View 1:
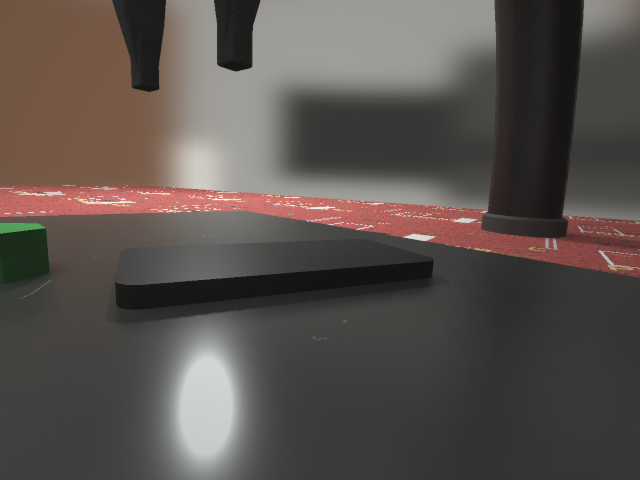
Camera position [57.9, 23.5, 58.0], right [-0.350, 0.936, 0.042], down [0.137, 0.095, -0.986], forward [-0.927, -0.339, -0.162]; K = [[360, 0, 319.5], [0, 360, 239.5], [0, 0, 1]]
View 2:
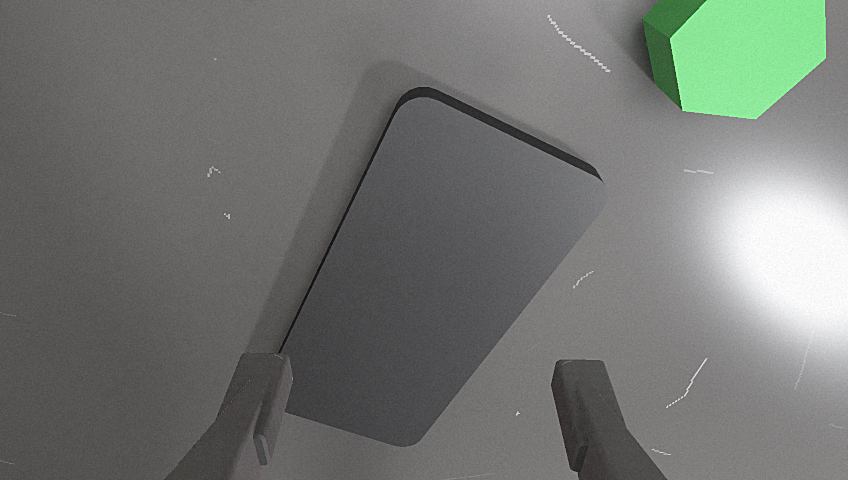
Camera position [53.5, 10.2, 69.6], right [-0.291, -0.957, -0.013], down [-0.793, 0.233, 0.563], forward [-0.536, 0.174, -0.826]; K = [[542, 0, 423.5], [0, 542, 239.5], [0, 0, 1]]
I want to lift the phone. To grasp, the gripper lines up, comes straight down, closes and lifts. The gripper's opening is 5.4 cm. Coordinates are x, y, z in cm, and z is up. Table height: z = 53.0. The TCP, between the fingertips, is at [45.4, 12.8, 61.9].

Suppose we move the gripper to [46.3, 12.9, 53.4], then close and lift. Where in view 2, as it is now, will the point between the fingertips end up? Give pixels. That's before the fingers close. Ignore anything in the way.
[415, 156]

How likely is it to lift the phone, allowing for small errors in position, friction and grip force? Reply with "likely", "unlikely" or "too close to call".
unlikely

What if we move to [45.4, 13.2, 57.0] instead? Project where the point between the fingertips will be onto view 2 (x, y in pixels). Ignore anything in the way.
[411, 240]

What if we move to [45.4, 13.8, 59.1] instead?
[386, 295]

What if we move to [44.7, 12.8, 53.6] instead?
[431, 197]

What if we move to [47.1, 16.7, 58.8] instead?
[255, 261]
